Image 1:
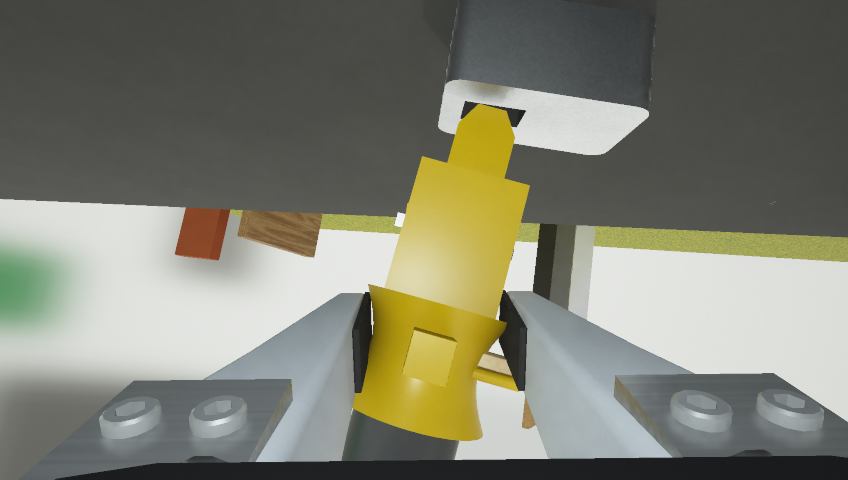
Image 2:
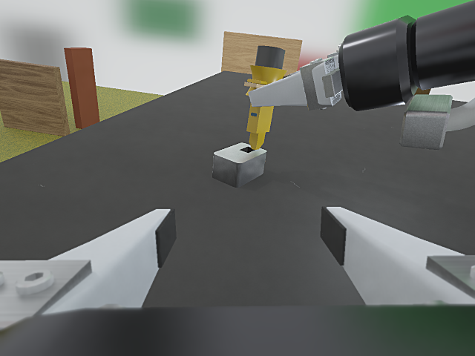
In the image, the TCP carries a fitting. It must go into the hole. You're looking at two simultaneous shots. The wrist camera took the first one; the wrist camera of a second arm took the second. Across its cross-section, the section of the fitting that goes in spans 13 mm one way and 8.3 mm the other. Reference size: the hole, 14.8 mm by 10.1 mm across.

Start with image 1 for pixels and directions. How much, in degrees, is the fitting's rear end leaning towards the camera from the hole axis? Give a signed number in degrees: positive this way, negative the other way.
-1.8
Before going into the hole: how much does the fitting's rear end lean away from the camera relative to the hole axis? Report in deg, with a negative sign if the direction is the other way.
+1.8
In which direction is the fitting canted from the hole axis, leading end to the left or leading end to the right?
right
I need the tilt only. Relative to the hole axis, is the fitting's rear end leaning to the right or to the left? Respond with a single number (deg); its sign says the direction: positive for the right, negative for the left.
-7.2
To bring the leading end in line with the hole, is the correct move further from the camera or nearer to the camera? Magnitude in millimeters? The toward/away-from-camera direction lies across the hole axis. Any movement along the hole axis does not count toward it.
further, 7.1 mm
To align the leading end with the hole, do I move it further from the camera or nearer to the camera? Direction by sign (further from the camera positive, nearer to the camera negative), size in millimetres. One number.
+7.1
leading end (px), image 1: (491, 110)
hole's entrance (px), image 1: (491, 114)
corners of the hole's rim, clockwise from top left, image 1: (464, 100), (526, 110), (516, 127), (460, 118)
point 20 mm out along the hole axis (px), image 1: (481, 191)
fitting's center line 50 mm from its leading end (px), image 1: (434, 319)
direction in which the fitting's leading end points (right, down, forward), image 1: [0.27, -0.95, 0.12]
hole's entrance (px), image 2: (248, 149)
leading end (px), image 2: (255, 149)
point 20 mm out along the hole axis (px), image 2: (250, 128)
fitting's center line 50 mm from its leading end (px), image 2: (264, 93)
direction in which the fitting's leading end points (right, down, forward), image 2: [-0.14, 0.94, 0.32]
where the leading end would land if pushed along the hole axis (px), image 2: (255, 151)
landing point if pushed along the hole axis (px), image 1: (492, 101)
